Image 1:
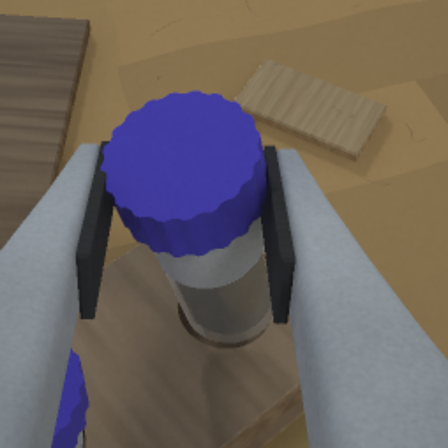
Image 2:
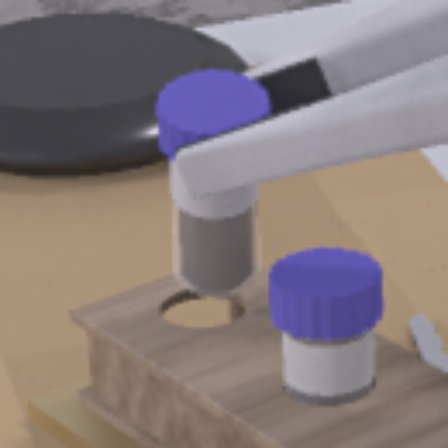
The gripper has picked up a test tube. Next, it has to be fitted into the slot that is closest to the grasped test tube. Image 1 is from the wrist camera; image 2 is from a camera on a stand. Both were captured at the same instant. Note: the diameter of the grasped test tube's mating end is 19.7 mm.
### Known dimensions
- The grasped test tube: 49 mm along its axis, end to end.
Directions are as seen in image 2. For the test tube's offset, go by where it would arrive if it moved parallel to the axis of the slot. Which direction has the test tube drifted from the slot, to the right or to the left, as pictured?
It has drifted to the right.
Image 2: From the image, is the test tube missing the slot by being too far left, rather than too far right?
No
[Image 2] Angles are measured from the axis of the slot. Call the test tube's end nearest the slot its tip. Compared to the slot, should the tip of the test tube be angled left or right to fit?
Right.
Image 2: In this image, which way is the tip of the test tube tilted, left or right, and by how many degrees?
Left, 1.7 degrees
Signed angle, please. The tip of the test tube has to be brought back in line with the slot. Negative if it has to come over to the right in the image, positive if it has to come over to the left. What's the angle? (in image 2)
-1.7°
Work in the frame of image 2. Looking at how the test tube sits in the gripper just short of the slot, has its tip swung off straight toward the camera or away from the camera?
Its tip has swung 13.2° away from the camera.
